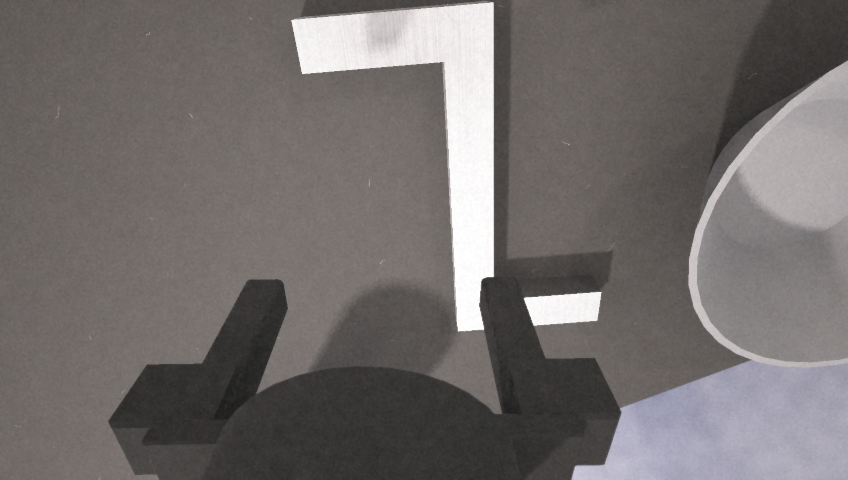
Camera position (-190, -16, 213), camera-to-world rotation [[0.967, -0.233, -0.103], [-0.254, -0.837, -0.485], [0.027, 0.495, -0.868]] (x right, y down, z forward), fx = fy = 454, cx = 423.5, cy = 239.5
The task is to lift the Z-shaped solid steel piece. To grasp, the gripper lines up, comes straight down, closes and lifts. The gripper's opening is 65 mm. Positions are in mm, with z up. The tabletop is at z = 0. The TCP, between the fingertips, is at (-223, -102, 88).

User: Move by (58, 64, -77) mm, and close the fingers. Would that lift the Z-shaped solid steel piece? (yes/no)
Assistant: no
